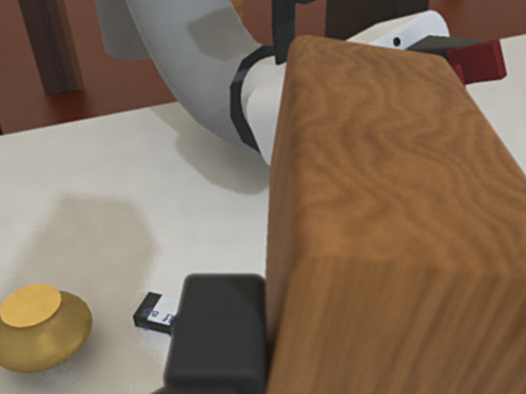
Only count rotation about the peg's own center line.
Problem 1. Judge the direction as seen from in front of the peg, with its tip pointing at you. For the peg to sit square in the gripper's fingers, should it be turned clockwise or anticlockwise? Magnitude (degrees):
Clockwise, 9°
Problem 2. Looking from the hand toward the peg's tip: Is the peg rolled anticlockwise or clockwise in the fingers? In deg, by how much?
Clockwise, 9°
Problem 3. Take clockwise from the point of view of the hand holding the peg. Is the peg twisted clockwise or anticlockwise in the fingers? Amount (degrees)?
Clockwise, 9°
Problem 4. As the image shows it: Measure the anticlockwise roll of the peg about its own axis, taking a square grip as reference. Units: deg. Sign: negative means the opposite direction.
-9
